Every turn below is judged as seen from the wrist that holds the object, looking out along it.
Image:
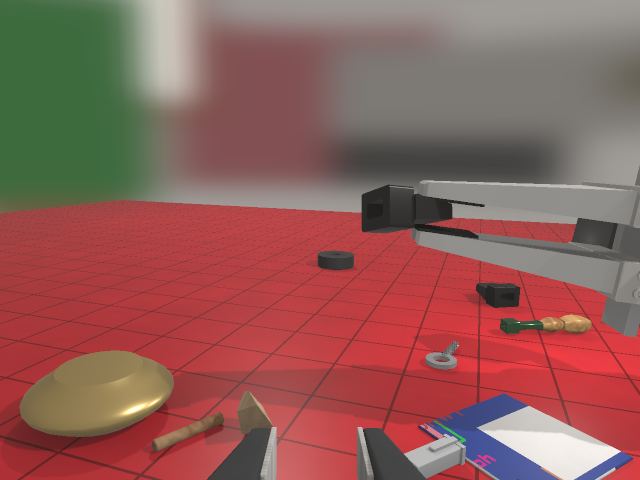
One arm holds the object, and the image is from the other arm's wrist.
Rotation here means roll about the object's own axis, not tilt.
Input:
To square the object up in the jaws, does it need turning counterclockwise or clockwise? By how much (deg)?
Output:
counterclockwise, 17°
